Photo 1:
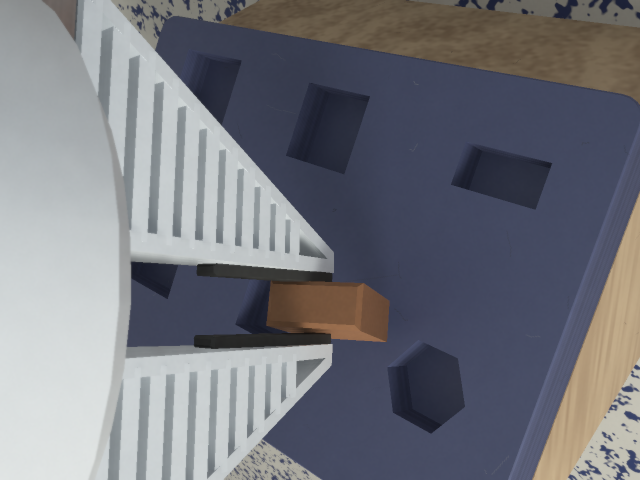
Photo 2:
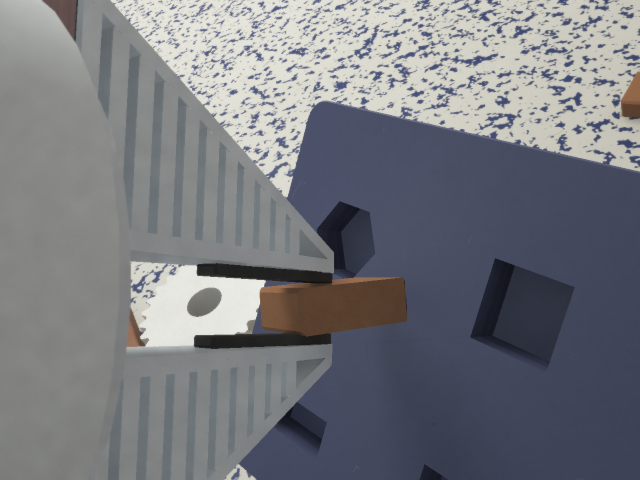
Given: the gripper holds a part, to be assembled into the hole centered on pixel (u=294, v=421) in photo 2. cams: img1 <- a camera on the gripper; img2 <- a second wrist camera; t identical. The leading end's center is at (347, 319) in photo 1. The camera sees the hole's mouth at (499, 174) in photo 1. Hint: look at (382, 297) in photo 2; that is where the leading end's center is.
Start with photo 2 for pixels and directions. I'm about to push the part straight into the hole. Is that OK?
Not yet. Tilt the part's tail end 4 degrees toward the top of the picture and 18 degrees nearer to the camera, pivoting on its leading end. Twist it 20 degrees clockwise, as seen from its tail end. Move the part 25 mm toward the bottom of the picture and 36 mm further from the camera. Then push it straight in.
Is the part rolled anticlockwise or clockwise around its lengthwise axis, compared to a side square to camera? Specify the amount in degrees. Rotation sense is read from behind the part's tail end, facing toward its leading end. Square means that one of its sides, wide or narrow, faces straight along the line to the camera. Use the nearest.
Clockwise, 5 degrees
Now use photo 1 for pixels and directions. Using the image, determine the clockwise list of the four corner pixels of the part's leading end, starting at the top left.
(313, 302), (386, 305), (384, 338), (310, 333)
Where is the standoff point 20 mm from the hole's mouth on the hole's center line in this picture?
(457, 152)
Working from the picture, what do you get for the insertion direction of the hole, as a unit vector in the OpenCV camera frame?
[0.58, 0.12, 0.81]
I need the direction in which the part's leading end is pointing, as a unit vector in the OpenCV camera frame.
[0.30, 0.23, 0.92]
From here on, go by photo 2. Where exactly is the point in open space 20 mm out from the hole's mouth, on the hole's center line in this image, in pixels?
(230, 433)
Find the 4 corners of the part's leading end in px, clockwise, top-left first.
(359, 281), (404, 281), (407, 316), (362, 312)
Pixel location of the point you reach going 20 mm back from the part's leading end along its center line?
(297, 308)
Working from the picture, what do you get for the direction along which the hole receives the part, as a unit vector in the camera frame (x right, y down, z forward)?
[0.68, 0.06, 0.73]
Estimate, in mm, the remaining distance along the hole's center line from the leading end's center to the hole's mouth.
6 mm
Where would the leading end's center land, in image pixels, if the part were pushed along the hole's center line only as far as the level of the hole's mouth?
(399, 298)
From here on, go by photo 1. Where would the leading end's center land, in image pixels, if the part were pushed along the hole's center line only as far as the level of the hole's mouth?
(362, 320)
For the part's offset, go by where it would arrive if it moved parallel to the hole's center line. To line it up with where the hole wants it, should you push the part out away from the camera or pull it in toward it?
Pull in
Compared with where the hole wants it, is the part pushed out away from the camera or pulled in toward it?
Pushed out
